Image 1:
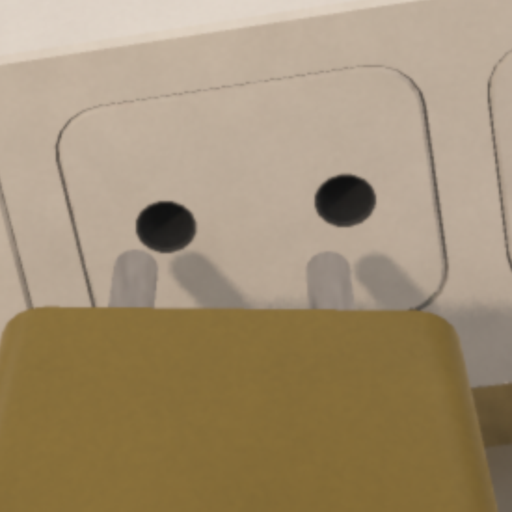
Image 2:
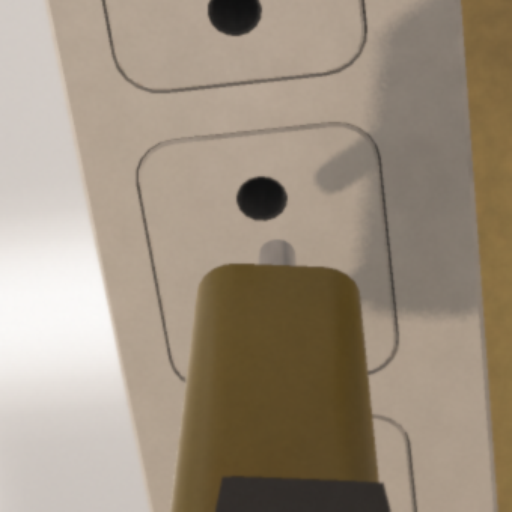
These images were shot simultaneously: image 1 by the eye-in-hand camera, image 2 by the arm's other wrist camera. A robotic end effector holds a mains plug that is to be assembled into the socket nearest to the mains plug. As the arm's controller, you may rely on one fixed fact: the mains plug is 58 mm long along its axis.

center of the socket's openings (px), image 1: (255, 214)
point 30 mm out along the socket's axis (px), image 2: (267, 433)
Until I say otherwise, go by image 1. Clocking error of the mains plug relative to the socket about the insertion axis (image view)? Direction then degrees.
CW 10 deg
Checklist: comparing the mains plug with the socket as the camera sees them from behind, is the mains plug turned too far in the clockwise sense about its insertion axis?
Yes
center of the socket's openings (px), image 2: (271, 262)
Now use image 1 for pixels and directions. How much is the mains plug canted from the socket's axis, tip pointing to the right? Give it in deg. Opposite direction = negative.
1
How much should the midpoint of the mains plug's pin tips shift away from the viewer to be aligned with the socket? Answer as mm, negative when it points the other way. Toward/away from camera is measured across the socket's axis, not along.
-0.4
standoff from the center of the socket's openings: 8.0 mm
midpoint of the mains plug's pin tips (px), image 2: (273, 318)
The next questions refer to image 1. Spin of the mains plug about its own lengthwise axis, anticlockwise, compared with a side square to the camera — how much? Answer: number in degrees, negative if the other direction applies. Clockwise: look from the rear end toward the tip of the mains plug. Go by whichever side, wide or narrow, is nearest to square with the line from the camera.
1
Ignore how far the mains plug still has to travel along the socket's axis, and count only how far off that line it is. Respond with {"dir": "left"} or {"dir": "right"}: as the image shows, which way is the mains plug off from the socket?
{"dir": "left"}
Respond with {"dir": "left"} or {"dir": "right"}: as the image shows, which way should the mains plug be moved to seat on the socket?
{"dir": "right"}
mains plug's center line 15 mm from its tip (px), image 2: (272, 406)
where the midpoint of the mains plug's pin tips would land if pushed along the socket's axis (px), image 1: (231, 218)
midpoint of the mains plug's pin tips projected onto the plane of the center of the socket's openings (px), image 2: (274, 279)
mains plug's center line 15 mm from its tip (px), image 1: (230, 372)
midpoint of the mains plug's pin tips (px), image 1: (231, 265)
